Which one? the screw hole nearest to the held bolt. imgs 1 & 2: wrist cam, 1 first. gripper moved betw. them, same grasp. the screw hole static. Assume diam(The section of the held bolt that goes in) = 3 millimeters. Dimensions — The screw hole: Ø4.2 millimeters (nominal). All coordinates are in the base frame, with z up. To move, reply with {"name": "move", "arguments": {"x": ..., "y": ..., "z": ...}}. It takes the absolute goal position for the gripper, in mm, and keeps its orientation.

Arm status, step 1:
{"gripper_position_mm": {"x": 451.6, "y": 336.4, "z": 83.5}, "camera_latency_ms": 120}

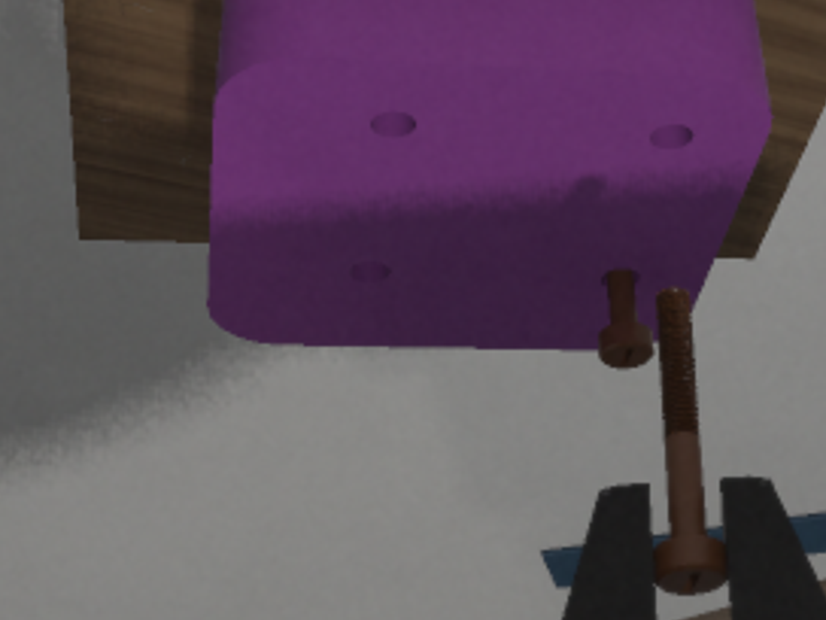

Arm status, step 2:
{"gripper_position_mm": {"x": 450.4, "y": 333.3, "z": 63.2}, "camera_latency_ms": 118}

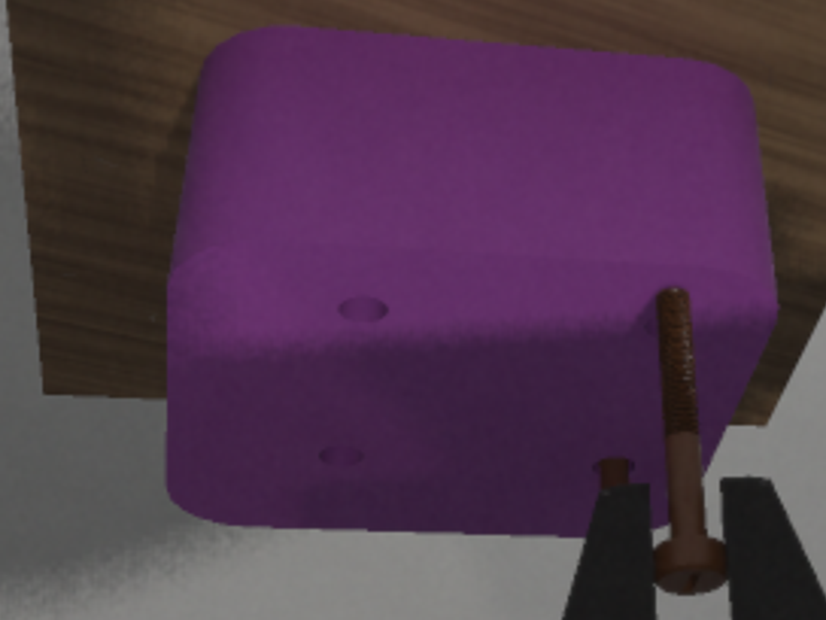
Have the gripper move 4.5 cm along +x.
{"name": "move", "arguments": {"x": 495.4, "y": 333.3, "z": 63.2}}

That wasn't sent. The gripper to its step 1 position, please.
{"name": "move", "arguments": {"x": 451.6, "y": 336.4, "z": 83.5}}

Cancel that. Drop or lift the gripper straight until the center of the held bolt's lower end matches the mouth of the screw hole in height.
{"name": "move", "arguments": {"x": 450.4, "y": 333.3, "z": 63.0}}
